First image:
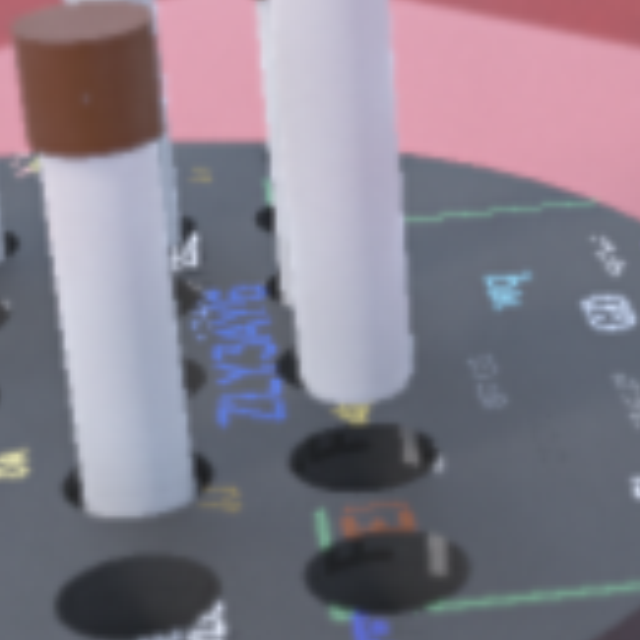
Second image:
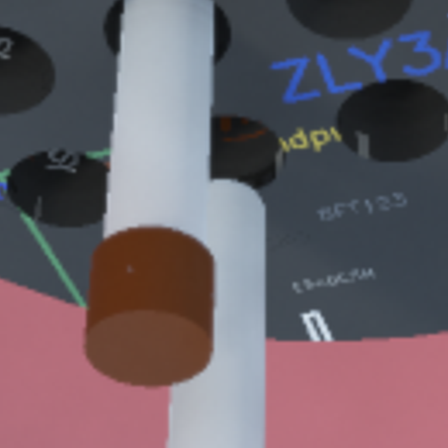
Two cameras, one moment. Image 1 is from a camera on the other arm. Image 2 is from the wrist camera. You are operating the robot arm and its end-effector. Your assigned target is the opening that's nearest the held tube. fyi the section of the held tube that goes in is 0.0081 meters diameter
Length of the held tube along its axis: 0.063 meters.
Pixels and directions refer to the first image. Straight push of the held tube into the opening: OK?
Yes. It's lined up and straight, so push it straight in.
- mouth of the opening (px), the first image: x=363, y=456
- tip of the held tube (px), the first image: x=356, y=381
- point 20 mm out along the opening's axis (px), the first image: x=344, y=203
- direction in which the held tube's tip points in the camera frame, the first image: [0.08, 0.92, 0.39]
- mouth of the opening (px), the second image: x=227, y=156
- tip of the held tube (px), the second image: x=223, y=205
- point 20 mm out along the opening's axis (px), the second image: x=222, y=321
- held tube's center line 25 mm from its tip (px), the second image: x=216, y=428
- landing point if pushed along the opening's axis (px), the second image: x=224, y=156
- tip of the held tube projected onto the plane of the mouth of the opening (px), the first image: x=362, y=458
